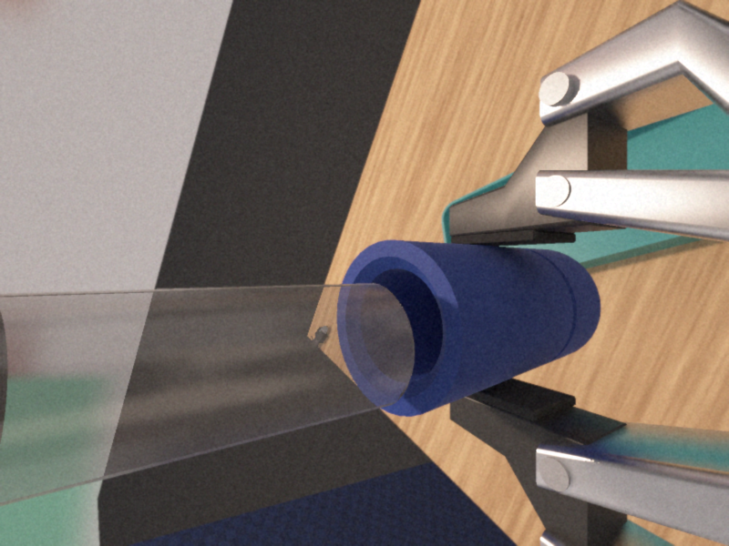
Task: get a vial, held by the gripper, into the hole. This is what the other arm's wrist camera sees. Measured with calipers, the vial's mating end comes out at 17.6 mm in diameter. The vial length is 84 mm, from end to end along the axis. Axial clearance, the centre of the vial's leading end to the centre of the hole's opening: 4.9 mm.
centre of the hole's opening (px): (388, 326)
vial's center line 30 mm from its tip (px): (140, 375)
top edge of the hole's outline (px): (378, 270)
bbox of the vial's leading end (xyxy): [351, 289, 414, 398]
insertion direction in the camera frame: [0.75, 0.00, 0.66]
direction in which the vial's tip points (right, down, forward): [0.83, 0.01, 0.56]
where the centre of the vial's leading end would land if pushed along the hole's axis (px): (401, 338)

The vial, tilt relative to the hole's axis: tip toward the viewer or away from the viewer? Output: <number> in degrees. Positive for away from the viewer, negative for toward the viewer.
-7

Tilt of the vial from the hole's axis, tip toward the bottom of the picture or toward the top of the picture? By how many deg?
down, 2 degrees

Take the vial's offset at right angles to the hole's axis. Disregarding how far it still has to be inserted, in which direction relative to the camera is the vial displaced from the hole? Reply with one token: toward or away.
toward

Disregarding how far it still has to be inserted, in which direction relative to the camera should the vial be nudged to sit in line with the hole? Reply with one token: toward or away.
away
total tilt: 7 degrees
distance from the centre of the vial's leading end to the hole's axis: 0.33 cm
